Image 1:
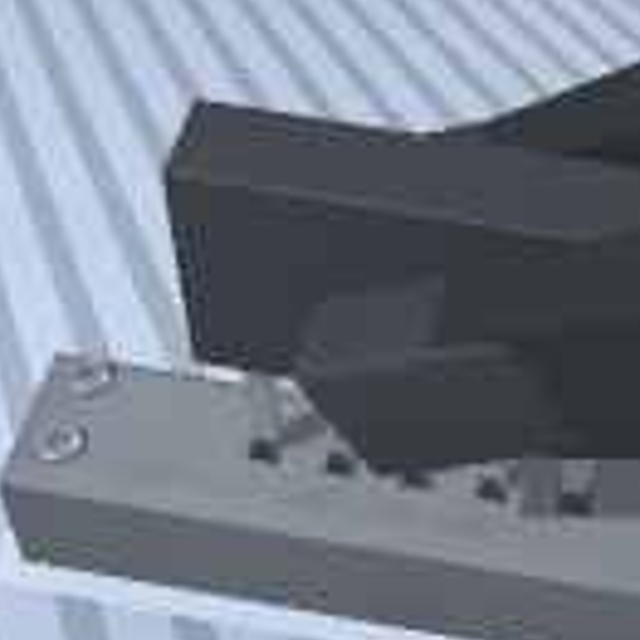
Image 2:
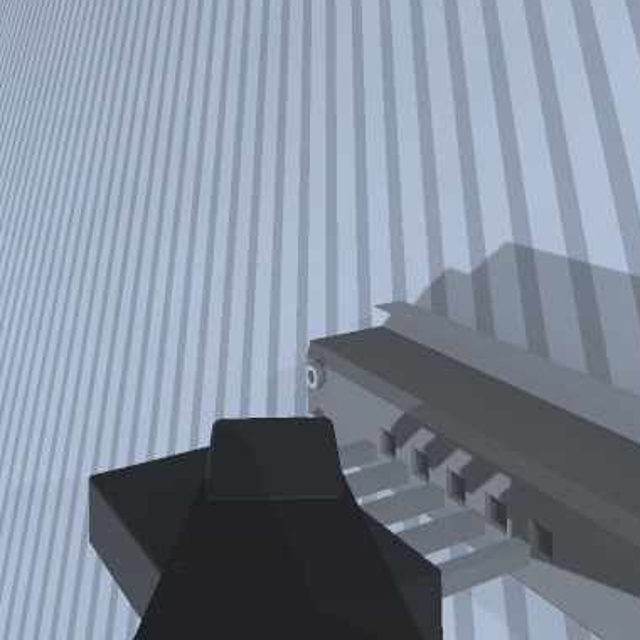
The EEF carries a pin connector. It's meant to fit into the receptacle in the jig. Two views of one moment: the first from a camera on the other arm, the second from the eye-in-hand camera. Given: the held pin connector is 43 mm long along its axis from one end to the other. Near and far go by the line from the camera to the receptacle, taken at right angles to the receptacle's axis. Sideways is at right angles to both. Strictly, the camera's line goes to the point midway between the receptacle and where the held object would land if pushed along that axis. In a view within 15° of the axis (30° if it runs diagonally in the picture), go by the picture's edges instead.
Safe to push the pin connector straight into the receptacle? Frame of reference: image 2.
Yes. It's lined up and straight, so guide it straight in.
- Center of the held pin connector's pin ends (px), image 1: (419, 456)
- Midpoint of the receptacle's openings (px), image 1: (418, 471)
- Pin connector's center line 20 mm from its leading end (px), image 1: (417, 335)
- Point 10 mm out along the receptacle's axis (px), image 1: (416, 415)
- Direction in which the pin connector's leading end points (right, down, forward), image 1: [-0.05, 0.69, 0.72]
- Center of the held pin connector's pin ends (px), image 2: (439, 494)
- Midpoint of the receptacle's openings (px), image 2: (455, 487)
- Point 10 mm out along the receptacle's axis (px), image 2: (396, 506)
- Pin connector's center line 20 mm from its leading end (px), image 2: (313, 534)
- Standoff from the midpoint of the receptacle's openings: 3.1 mm
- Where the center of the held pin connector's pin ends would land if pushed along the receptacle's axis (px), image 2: (456, 488)
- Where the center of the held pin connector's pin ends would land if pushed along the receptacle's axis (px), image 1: (420, 473)
